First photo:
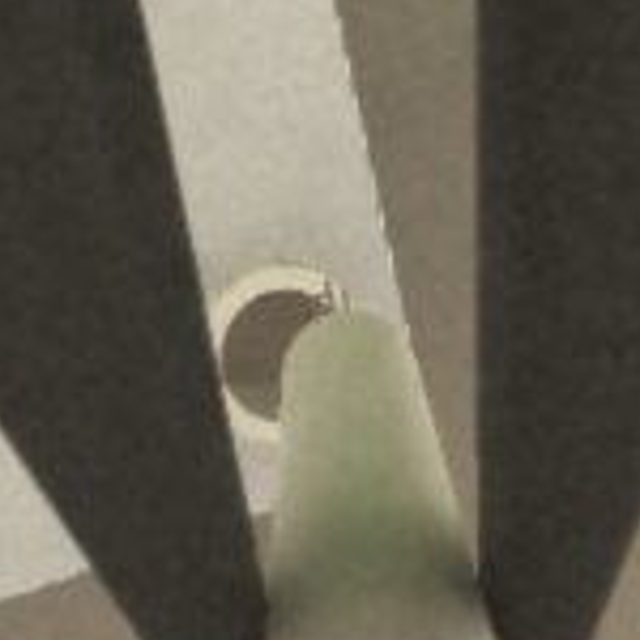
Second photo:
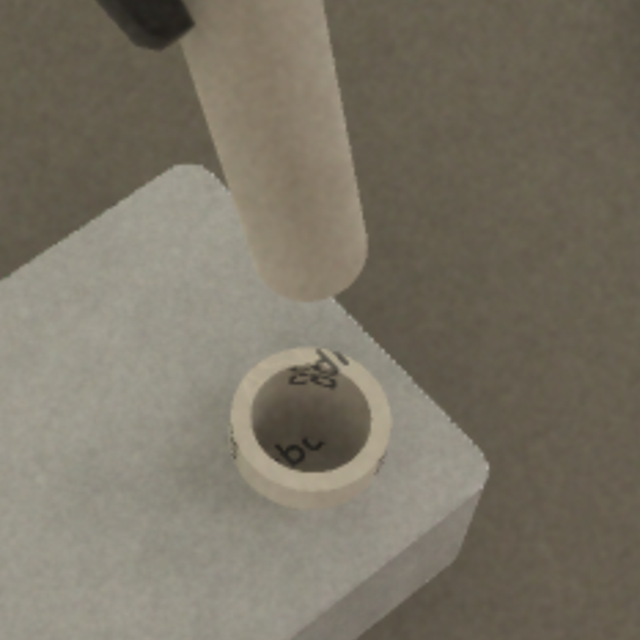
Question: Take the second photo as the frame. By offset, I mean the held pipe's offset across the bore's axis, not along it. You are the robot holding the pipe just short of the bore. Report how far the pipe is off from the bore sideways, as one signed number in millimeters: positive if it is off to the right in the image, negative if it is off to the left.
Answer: -3 mm
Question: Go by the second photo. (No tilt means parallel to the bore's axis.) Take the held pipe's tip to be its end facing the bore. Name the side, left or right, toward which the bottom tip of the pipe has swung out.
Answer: right
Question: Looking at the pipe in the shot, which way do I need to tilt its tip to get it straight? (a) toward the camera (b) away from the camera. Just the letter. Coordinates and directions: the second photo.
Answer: a
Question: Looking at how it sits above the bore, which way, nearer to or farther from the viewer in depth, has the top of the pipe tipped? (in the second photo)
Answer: Toward the viewer
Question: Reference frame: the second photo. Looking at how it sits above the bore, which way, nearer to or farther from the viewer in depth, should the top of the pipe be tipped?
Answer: Away from the viewer
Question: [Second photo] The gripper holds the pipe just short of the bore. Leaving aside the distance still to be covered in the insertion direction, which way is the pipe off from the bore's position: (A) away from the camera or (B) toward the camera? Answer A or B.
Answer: A
